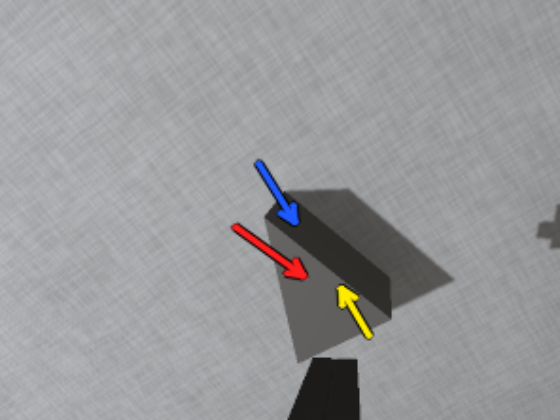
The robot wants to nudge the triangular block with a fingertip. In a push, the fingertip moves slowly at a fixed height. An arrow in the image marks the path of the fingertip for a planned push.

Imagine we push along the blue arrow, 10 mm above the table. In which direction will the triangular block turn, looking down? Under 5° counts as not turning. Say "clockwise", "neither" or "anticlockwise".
neither
